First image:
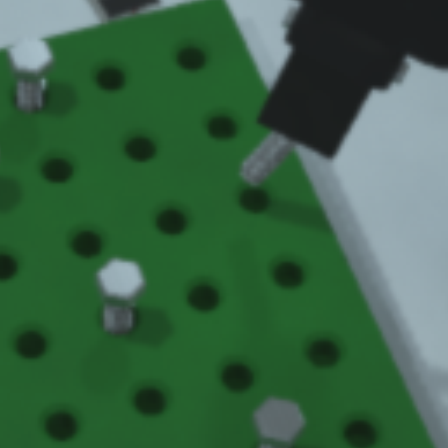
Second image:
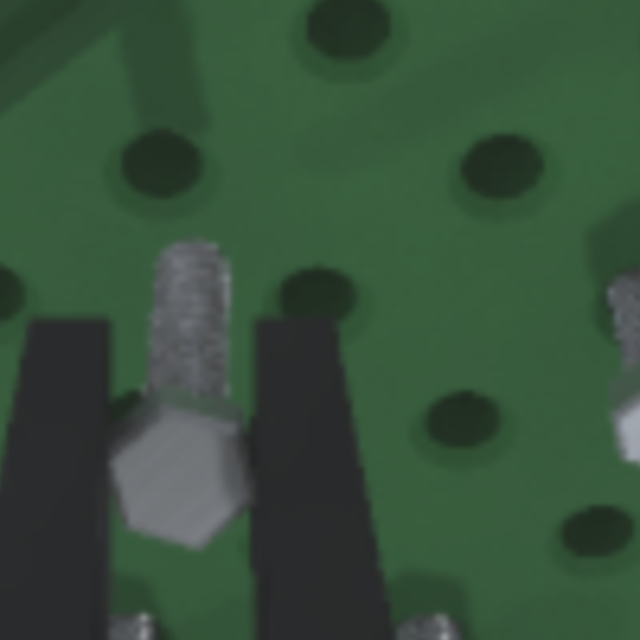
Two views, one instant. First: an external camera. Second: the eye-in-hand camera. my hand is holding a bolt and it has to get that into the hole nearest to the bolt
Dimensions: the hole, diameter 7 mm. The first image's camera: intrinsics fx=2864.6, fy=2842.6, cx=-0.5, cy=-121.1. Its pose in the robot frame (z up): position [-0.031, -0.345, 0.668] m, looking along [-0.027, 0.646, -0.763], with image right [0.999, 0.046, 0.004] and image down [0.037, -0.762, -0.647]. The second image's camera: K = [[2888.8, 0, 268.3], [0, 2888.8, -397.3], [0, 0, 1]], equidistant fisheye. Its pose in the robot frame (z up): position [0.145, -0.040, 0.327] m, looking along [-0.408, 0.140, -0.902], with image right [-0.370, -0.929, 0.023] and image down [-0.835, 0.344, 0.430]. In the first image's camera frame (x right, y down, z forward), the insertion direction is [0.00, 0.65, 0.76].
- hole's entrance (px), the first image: (255, 196)
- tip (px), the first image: (252, 173)
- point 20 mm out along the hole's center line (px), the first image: (261, 145)
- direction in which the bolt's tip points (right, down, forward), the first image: [-0.33, 0.51, 0.80]
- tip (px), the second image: (192, 271)
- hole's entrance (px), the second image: (161, 174)
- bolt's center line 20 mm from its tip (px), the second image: (187, 356)
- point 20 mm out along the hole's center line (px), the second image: (159, 326)
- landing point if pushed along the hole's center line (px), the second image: (192, 180)
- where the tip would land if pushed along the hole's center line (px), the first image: (248, 204)
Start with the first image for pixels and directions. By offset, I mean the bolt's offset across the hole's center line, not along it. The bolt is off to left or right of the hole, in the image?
Left
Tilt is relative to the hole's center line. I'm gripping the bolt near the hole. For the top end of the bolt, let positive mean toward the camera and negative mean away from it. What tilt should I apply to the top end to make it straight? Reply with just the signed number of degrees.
-5
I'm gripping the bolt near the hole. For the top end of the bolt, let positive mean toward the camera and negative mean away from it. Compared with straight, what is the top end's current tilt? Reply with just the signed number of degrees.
5
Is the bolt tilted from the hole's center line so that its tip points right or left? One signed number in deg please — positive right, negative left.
-20
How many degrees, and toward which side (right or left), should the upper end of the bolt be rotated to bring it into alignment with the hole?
20° to the left
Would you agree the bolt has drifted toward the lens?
Yes
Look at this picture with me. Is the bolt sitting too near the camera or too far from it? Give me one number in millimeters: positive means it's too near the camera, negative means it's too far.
+2 mm
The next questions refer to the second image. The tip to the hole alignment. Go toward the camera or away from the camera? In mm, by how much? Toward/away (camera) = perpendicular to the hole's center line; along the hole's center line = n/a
toward, 1 mm
